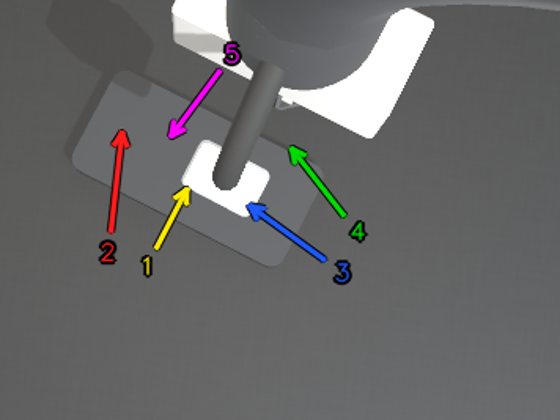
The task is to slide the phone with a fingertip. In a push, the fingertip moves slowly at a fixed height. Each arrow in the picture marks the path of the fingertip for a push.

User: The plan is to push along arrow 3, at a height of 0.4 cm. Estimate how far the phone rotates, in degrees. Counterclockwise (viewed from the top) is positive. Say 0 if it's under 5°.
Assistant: 0

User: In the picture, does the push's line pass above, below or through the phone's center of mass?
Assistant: Through it

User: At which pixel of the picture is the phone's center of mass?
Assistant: [197, 168]

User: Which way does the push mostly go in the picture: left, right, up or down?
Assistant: left

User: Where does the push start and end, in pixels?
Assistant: From [323, 259] to [250, 206]
